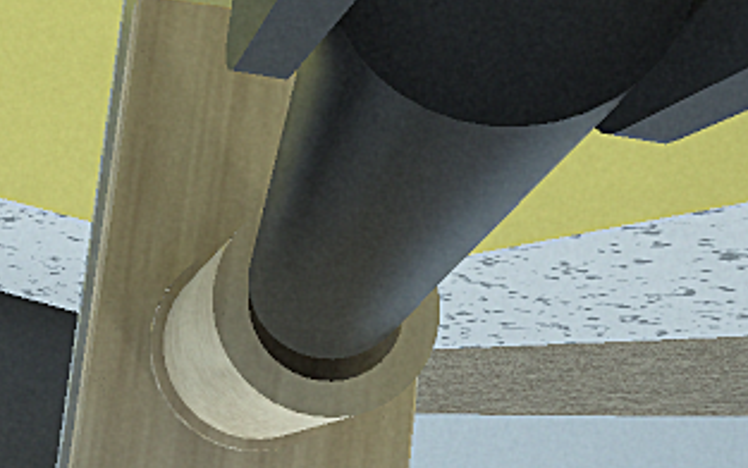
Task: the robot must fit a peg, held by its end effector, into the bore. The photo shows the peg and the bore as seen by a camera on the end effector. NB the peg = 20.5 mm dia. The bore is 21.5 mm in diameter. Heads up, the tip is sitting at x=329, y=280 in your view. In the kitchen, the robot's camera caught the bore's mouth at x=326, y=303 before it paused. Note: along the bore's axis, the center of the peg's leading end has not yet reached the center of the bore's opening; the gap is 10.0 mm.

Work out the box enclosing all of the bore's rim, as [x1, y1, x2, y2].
[248, 226, 404, 381]

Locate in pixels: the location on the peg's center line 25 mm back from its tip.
x=355, y=232

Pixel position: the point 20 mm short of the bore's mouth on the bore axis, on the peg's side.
x=375, y=273

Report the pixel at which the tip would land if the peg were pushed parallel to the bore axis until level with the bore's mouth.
x=307, y=294

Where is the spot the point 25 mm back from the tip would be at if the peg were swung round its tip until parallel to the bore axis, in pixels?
x=396, y=235

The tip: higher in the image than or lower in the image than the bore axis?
Higher

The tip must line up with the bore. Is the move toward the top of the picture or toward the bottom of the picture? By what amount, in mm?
1.2 mm down

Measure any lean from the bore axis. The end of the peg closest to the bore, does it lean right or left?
It leans right.

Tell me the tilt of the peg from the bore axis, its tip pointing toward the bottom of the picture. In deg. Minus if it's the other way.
1
